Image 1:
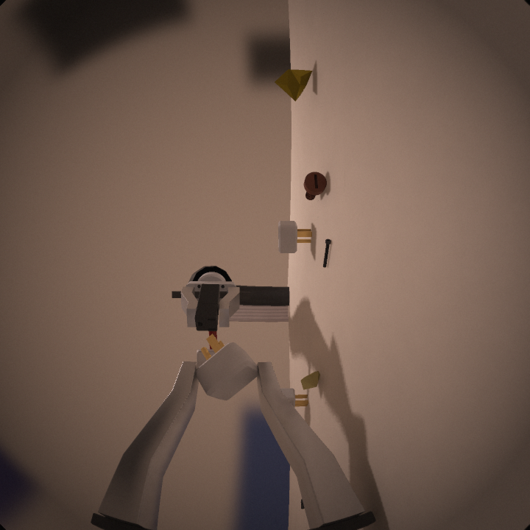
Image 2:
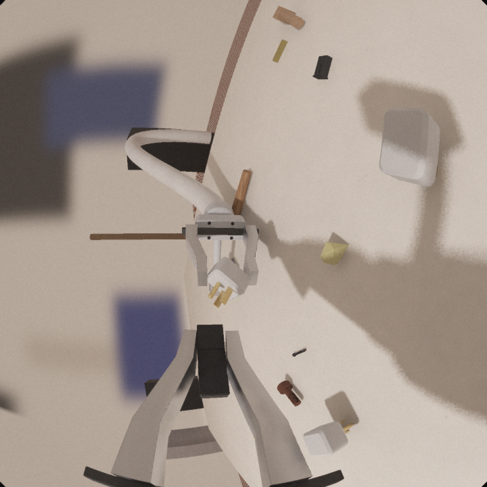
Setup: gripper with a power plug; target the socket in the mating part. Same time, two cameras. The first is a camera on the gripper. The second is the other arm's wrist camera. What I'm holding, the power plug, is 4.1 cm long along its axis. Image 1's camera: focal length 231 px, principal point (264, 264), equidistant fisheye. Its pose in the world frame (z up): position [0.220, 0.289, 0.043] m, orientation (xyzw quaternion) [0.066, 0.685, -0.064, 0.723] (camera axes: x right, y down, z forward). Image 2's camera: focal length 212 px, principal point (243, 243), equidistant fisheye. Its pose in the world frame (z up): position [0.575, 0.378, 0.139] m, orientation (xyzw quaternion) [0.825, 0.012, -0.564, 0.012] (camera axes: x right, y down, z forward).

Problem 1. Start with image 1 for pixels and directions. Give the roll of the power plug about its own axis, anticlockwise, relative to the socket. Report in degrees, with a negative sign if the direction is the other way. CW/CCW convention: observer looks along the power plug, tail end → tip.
+30.1
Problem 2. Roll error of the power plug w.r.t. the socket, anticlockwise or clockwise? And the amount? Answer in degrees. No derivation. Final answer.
Anticlockwise, 30.1°
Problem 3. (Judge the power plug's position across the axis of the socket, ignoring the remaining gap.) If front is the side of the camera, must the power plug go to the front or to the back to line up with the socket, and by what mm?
To the back, 13.1 mm.
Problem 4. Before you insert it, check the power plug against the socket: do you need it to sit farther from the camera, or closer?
Farther
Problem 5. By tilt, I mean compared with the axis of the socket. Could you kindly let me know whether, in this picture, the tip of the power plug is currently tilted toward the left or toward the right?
The tip is tilted toward the left.
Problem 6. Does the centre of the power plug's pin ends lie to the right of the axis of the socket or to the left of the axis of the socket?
Right
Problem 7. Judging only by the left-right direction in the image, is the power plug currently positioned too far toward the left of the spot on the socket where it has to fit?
No
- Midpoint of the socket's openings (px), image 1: (206, 324)
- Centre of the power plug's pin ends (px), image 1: (208, 344)
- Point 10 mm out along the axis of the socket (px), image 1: (205, 332)
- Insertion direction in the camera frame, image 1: [-0.11, -0.49, 0.86]
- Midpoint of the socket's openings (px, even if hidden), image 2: (209, 329)
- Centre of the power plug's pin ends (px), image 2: (214, 301)
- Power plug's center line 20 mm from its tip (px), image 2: (224, 286)
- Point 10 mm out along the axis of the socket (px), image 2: (209, 318)
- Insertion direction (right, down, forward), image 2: [0.13, 0.67, -0.73]
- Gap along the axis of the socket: 34.3 mm
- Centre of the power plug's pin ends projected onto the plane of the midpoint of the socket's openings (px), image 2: (217, 335)
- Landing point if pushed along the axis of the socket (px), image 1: (211, 314)
